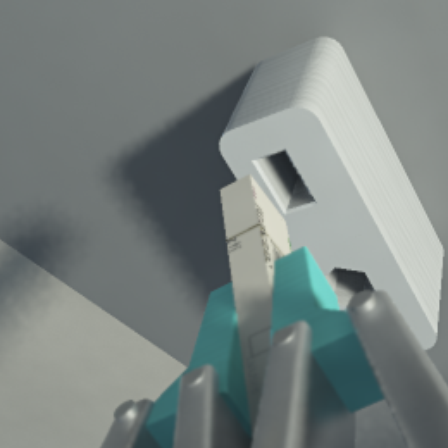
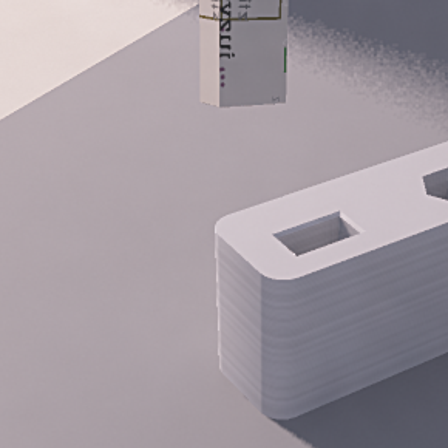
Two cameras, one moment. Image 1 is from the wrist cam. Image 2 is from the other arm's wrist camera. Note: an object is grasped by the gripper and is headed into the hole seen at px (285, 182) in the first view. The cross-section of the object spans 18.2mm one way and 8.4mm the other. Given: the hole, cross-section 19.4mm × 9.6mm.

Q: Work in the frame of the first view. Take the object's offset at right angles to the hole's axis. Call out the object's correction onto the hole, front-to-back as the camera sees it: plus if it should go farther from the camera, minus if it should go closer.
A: +17.7 mm
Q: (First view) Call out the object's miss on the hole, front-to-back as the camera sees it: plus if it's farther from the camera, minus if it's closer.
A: -17.7 mm
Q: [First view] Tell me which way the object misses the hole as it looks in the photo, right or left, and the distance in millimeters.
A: Left, 6.0 millimeters
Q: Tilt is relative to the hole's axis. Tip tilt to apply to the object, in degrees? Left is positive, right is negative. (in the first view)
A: -19.3°
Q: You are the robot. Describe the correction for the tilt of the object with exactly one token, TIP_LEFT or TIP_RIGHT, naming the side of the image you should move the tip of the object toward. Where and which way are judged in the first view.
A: TIP_RIGHT
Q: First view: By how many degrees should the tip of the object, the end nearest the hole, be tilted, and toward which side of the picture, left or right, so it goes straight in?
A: 19.3° to the right
